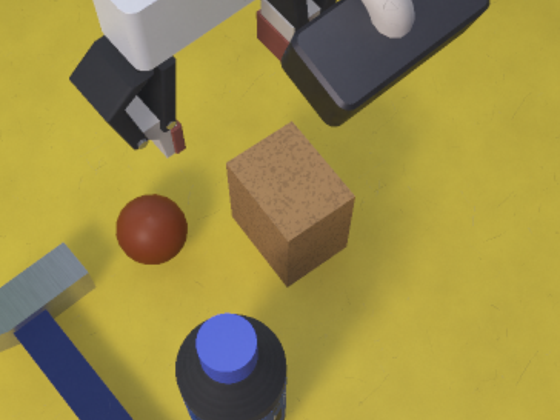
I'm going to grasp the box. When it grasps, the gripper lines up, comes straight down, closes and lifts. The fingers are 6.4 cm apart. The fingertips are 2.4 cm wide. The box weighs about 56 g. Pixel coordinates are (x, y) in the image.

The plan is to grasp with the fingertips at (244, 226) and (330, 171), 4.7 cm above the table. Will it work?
Yes
